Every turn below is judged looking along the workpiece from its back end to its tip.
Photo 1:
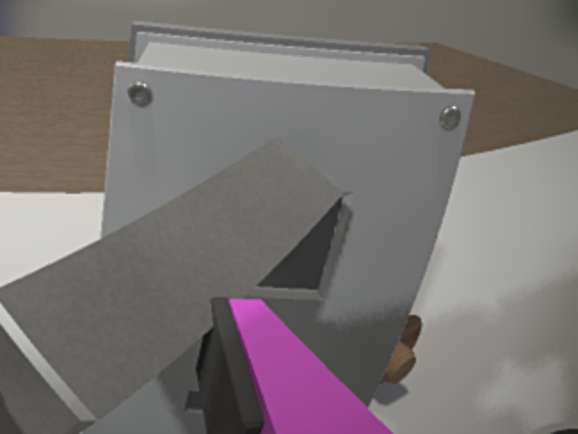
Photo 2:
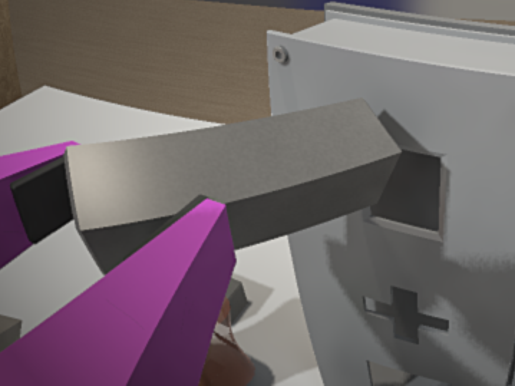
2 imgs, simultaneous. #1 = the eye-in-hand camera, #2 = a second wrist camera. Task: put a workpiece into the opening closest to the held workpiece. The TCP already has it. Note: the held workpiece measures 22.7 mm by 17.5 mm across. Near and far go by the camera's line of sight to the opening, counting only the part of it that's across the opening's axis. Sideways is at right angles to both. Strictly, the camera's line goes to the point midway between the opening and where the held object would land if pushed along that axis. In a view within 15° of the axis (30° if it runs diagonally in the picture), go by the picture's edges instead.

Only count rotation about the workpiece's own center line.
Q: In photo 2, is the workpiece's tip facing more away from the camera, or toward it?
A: away
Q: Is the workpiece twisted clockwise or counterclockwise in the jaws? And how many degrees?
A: 26.0° clockwise
